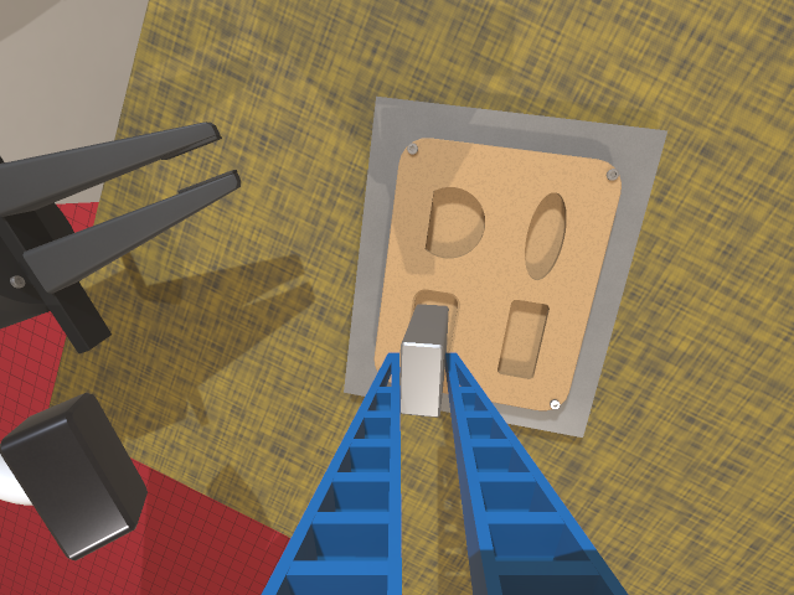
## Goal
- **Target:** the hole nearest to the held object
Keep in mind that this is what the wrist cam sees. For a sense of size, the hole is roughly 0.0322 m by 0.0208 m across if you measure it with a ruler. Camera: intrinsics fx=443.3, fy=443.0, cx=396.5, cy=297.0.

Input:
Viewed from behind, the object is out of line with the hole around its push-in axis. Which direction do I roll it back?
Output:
Clockwise
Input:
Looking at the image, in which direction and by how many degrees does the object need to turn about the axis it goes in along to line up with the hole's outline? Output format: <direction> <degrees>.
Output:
clockwise 6
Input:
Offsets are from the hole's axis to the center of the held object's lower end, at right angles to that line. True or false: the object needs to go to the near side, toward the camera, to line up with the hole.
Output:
False
